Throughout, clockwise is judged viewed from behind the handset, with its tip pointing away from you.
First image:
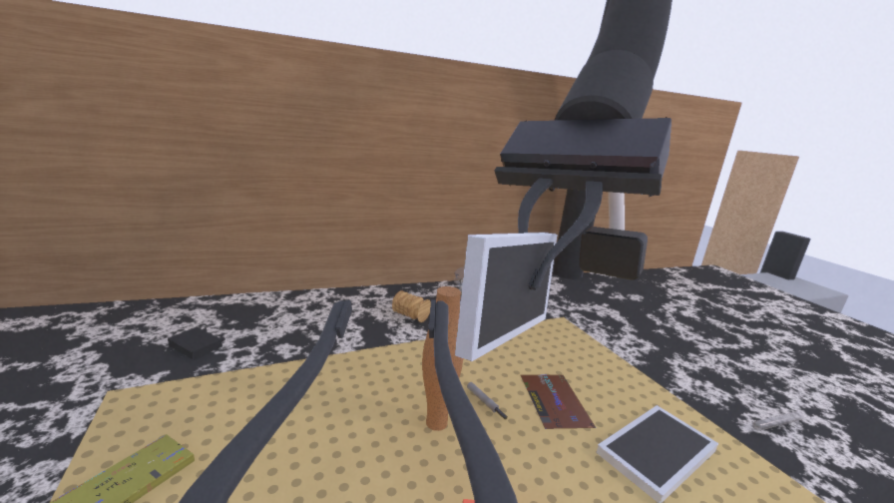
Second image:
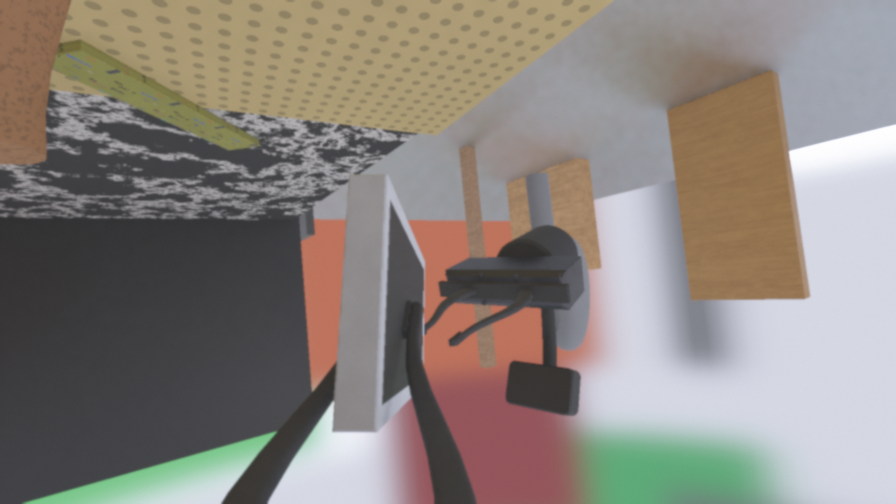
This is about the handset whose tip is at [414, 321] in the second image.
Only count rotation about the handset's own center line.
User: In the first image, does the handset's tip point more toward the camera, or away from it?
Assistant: Toward
